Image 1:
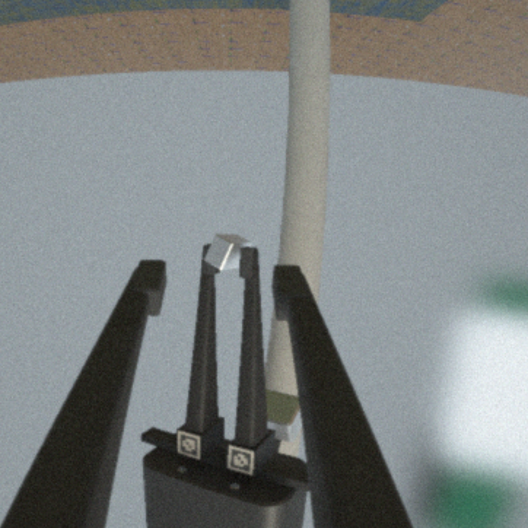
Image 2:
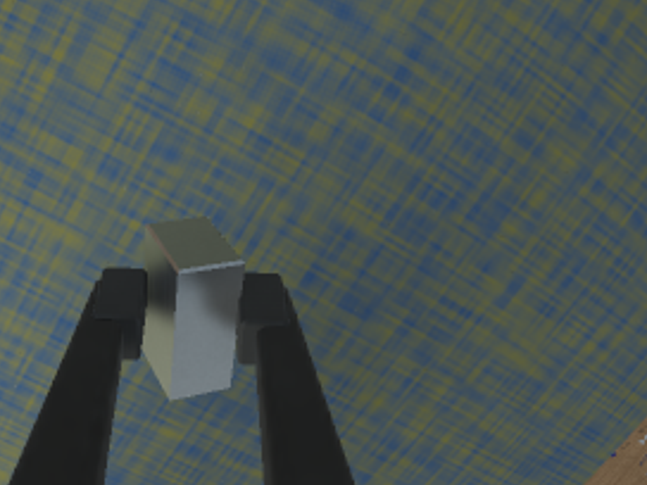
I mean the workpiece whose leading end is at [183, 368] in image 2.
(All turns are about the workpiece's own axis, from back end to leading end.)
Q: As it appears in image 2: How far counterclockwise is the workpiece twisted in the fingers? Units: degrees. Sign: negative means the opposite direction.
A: 23

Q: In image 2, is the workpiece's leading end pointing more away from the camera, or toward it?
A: Away

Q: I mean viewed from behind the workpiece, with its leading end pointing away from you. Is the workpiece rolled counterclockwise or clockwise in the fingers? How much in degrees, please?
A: Counterclockwise, 23°

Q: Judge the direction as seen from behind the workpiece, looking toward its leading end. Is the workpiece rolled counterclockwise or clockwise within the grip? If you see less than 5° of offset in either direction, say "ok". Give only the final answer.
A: Counterclockwise

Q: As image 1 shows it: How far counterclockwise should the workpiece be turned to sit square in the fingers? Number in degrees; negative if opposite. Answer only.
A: 23
